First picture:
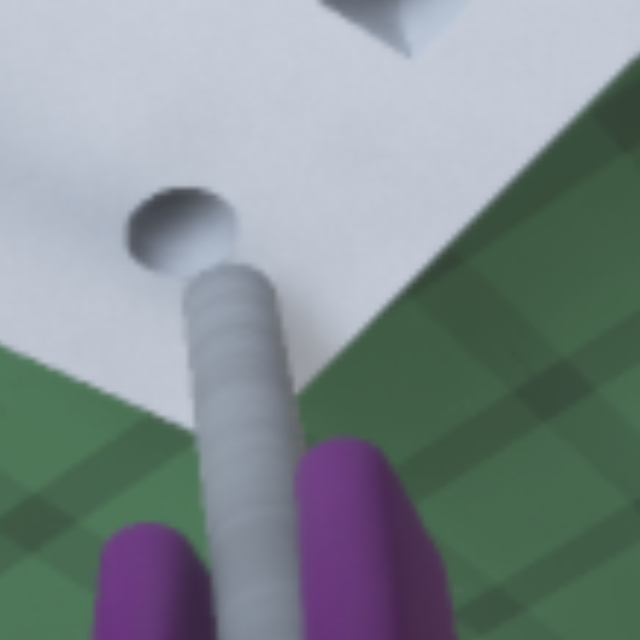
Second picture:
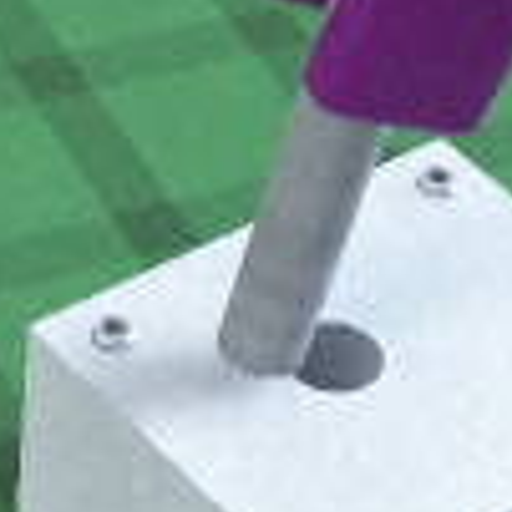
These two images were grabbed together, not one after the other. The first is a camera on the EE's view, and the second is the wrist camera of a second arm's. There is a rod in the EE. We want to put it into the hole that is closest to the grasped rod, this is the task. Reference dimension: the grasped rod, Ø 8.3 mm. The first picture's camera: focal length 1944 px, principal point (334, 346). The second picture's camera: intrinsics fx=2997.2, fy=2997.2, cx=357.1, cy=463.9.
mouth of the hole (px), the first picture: (181, 232)
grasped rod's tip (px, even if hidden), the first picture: (229, 299)
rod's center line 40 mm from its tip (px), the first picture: (274, 607)
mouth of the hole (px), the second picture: (332, 356)
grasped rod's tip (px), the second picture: (258, 352)
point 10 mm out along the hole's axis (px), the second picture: (345, 275)
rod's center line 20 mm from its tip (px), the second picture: (317, 184)
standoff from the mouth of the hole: 2.0 mm
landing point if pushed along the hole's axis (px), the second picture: (256, 368)
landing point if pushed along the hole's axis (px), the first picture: (226, 284)
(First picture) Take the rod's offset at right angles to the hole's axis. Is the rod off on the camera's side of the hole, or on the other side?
the other side
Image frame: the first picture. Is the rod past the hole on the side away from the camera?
Yes
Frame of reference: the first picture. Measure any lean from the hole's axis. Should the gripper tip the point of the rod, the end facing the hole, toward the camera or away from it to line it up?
Toward the camera
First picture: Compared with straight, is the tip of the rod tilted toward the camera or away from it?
The tip is tilted 9° away from the camera.
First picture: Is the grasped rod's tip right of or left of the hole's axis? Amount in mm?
right, 2.9 mm
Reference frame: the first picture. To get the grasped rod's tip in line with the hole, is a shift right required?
no
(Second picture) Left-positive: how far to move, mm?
-6.7 mm
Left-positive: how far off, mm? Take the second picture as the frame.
6.7 mm
